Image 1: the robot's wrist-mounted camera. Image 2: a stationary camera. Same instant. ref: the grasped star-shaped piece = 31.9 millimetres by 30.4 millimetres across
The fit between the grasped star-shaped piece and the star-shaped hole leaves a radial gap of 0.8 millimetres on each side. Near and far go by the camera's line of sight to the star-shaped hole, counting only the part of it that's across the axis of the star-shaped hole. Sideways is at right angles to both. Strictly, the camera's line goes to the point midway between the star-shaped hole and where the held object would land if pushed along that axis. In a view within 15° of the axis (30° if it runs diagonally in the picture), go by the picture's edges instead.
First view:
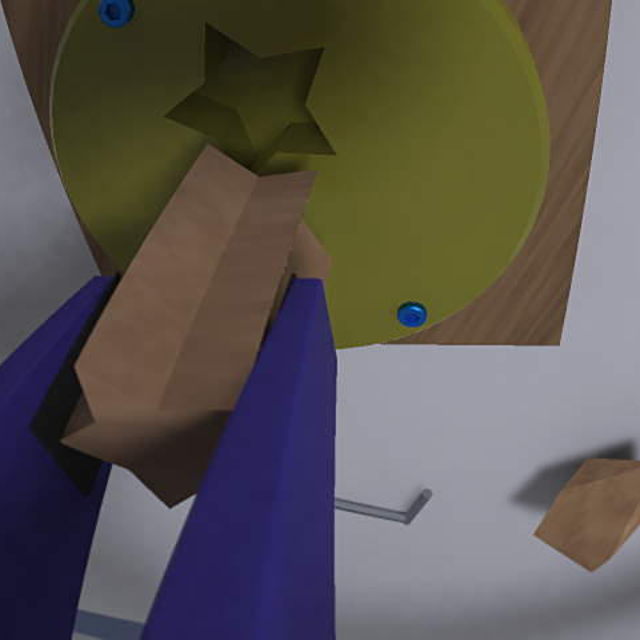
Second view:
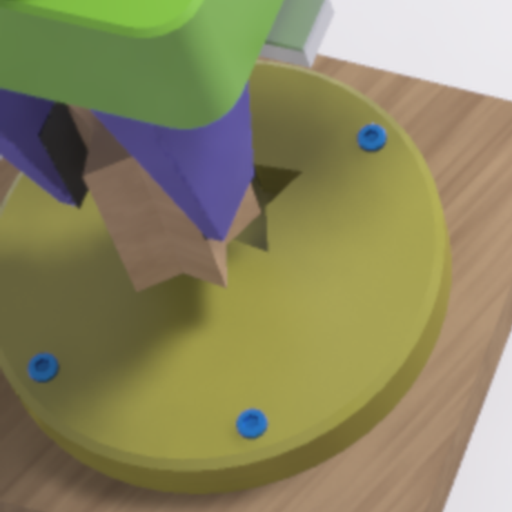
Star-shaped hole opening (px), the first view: (251, 108)
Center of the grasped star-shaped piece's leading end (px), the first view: (253, 219)
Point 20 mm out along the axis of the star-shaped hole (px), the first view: (216, 163)
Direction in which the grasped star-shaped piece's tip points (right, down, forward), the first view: [0.03, -0.70, 0.72]
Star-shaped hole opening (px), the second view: (224, 196)
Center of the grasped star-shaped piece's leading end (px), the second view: (186, 235)
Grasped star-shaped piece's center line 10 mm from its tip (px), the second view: (177, 213)
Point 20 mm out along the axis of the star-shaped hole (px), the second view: (206, 151)
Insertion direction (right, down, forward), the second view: [0.04, 0.50, 0.86]
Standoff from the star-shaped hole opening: 11.5 mm
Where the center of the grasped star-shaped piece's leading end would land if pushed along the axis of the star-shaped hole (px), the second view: (197, 260)
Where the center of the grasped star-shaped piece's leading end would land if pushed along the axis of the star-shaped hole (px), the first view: (268, 185)
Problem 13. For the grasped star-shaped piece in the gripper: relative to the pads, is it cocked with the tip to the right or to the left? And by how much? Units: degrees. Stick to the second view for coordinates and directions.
2 deg left
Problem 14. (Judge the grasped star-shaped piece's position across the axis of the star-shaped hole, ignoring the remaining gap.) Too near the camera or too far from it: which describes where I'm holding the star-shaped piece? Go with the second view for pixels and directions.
Too near the camera.
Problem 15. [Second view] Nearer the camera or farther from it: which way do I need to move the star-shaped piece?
Farther from it.
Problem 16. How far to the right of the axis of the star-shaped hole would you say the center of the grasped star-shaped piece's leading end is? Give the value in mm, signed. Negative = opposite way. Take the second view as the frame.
-11.0
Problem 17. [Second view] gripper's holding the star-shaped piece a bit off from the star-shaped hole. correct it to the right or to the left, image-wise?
to the right
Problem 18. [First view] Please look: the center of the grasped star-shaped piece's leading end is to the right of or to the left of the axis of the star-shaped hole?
Right
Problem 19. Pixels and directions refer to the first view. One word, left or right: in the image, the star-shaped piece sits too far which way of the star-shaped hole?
right
